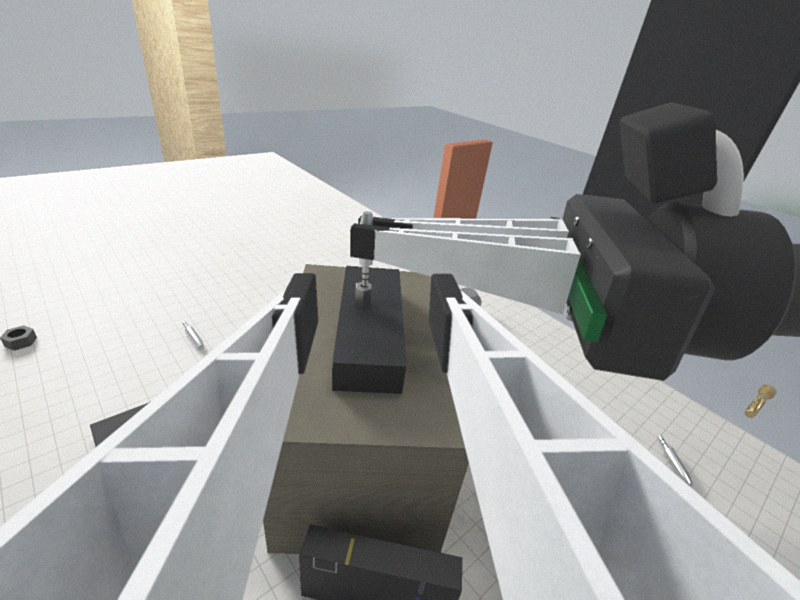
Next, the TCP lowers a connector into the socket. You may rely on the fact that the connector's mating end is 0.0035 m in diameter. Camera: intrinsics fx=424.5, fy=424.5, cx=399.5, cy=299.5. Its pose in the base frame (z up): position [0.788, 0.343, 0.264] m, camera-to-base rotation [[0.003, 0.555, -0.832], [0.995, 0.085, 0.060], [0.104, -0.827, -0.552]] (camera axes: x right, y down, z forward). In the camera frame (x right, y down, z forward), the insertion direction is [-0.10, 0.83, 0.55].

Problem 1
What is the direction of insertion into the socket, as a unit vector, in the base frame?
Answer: [0.00, 0.00, -1.00]

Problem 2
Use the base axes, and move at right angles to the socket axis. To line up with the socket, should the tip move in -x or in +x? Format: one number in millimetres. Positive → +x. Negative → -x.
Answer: -0.2

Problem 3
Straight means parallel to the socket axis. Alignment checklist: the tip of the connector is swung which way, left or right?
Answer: right

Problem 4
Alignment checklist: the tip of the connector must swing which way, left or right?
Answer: left

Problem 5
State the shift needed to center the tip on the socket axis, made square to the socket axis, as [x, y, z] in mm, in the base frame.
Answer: [-0.2, -0.7, 0.0]

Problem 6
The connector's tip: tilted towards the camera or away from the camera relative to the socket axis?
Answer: towards

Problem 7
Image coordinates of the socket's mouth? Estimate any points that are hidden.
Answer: (363, 285)

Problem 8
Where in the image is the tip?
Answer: (365, 285)

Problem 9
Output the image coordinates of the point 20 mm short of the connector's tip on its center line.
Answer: (366, 253)

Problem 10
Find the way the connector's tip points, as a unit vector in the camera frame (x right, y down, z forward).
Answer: [-0.07, 0.88, 0.47]

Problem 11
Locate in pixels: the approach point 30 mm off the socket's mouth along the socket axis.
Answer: (367, 238)

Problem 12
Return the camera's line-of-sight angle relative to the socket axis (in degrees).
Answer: 57.9°

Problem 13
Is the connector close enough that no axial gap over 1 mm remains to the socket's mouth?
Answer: yes

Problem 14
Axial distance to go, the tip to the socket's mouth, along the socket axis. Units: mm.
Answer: 0.3 mm

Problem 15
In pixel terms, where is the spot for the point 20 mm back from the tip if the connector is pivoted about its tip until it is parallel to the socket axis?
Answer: (367, 255)

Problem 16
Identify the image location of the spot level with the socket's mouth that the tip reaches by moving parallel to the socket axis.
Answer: (365, 286)
